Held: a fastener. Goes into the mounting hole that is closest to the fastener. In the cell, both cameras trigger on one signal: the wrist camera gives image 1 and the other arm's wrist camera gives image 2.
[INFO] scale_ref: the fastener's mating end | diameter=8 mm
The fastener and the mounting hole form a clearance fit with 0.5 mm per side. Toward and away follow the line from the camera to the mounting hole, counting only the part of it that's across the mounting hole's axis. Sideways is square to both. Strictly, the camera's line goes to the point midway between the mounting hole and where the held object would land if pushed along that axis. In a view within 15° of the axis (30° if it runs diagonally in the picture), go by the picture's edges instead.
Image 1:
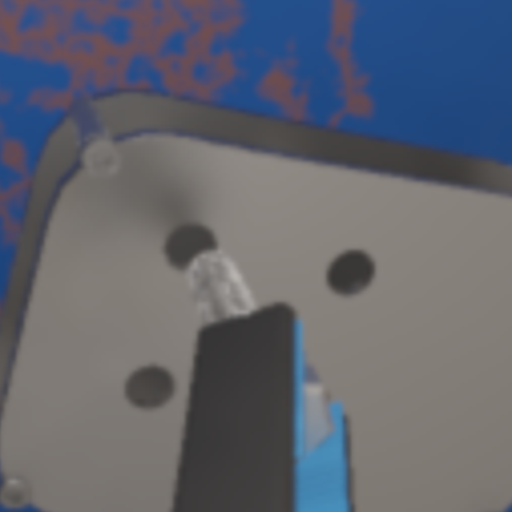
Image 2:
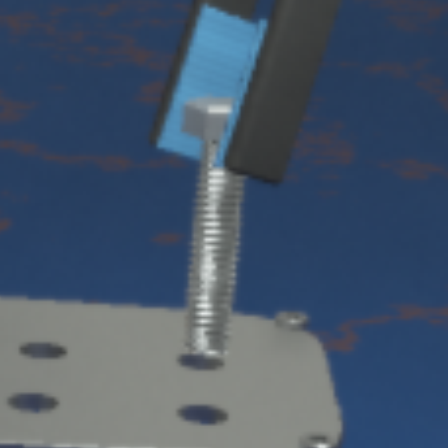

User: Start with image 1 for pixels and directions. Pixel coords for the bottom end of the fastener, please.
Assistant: [211, 273]
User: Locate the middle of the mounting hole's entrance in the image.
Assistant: [190, 248]
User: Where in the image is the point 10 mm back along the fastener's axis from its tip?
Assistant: [224, 303]
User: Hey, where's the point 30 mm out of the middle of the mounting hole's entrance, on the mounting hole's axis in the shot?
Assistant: [234, 332]
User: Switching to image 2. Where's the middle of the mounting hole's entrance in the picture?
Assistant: [202, 414]
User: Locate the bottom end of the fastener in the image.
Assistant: [205, 349]
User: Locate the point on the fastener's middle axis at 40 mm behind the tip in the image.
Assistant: [226, 116]
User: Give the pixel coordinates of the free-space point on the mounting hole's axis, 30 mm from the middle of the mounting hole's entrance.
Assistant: [216, 245]
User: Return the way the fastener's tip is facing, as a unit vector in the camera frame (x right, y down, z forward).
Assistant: [-0.08, 0.98, 0.17]
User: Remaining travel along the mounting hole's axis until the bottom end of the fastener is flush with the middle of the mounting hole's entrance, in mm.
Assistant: 12 mm
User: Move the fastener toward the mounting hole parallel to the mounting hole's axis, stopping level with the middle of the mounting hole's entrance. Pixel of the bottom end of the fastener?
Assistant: [200, 416]
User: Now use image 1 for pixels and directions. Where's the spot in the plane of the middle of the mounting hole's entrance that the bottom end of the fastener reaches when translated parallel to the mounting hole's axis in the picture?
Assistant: [195, 242]
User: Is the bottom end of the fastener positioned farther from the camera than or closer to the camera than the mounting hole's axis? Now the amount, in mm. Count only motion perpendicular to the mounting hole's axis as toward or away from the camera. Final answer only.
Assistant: 0 mm
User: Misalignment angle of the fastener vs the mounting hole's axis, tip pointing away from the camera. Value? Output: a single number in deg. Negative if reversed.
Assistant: -1.2
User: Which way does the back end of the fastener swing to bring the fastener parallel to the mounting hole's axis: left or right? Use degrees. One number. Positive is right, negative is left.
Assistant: 2.0
